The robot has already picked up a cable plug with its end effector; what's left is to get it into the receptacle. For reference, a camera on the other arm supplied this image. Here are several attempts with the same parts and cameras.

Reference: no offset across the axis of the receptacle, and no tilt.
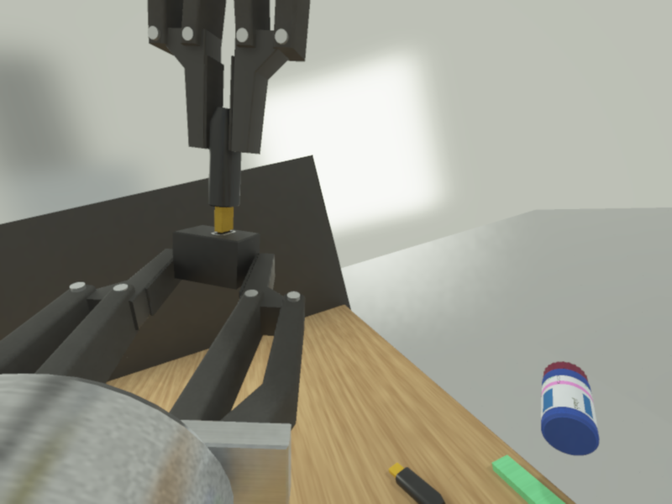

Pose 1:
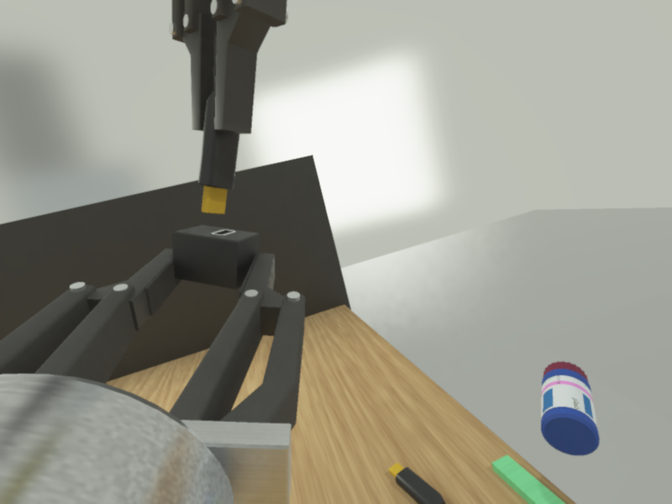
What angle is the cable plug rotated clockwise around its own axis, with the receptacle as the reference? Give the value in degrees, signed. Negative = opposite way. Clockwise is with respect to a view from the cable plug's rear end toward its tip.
+19
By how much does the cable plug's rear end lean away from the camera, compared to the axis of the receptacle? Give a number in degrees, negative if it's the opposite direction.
+4

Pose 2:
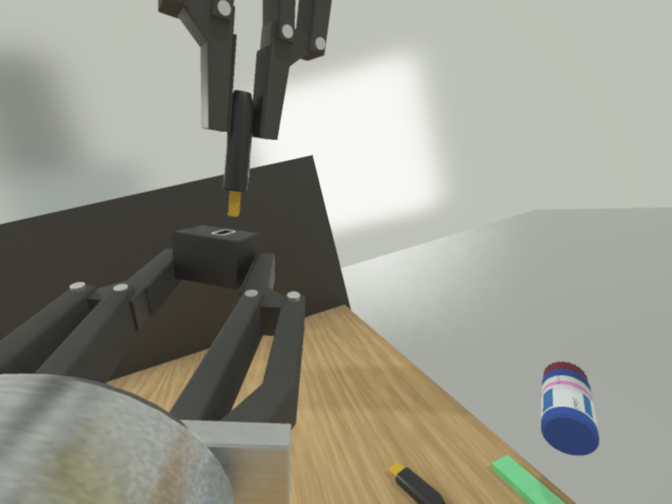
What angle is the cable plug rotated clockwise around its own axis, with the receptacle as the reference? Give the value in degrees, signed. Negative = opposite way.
-23
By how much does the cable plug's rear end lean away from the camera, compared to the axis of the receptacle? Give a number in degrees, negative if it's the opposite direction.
-1

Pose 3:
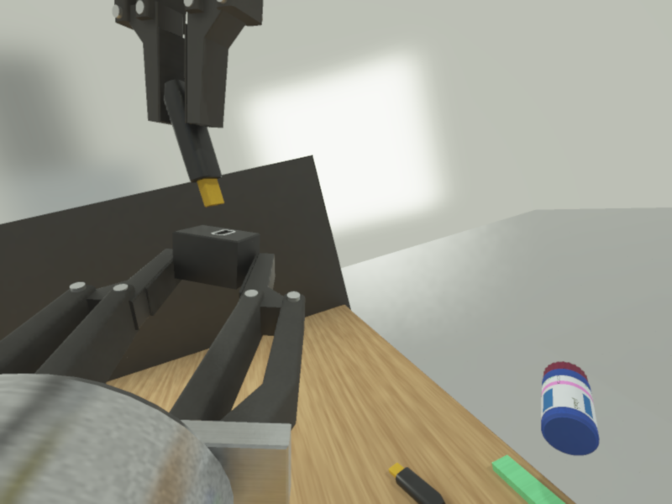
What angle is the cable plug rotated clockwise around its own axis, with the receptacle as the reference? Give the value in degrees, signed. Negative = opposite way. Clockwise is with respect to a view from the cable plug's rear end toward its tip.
+1
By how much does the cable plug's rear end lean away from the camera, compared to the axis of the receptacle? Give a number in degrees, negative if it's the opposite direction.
+11
